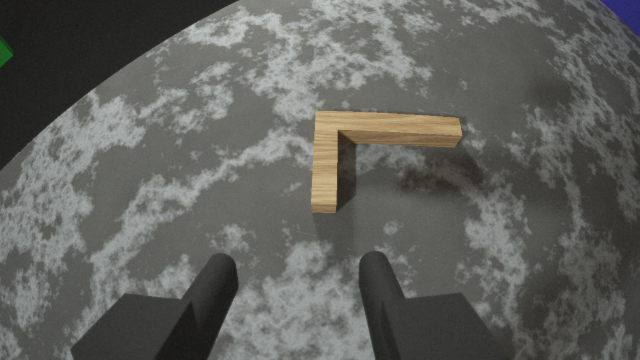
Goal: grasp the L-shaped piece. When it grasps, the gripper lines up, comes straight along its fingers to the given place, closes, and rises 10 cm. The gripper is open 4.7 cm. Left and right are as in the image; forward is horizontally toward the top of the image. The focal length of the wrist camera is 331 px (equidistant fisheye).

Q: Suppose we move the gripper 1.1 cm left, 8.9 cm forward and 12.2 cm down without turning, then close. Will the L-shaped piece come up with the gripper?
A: No

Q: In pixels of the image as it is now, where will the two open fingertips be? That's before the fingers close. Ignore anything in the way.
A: [270, 185] and [326, 183]

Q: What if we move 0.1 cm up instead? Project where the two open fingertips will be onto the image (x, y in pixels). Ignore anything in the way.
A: [237, 273] and [358, 271]

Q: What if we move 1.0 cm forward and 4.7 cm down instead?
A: [261, 266] and [349, 265]

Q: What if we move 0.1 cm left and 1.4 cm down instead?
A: [244, 278] and [353, 276]

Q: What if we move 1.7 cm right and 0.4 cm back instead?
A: [279, 285] and [401, 281]
